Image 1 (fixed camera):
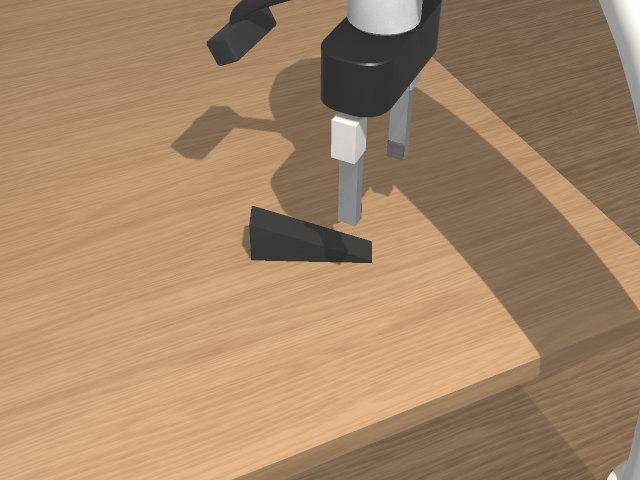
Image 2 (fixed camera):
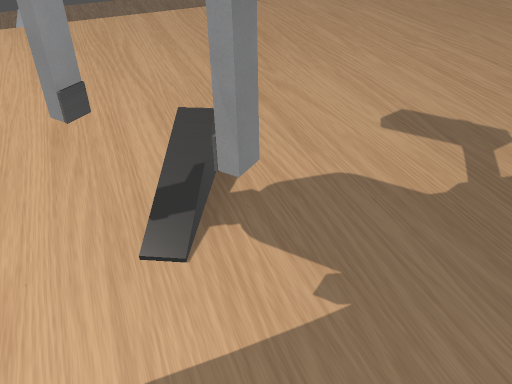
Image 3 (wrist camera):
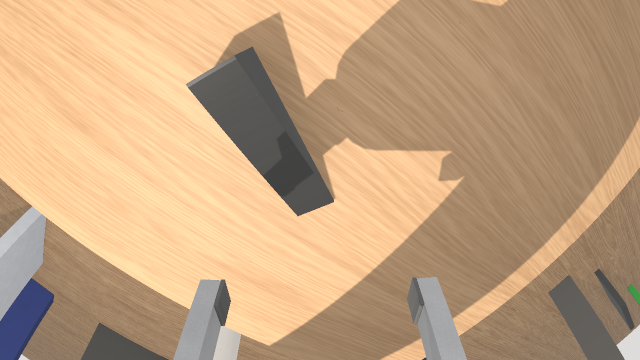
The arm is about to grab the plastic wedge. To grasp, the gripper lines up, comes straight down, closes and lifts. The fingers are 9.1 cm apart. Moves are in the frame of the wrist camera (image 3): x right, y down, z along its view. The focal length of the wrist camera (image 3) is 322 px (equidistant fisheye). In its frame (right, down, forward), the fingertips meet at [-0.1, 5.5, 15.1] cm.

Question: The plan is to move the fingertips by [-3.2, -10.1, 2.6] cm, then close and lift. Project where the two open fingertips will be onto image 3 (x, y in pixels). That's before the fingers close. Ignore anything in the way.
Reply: [188, 103] and [342, 97]

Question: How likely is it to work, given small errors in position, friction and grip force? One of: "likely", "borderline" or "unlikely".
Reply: likely

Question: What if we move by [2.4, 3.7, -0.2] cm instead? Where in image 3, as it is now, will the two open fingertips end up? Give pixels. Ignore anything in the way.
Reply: [278, 357] and [447, 347]

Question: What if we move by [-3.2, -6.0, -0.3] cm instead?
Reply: [164, 170] and [347, 168]
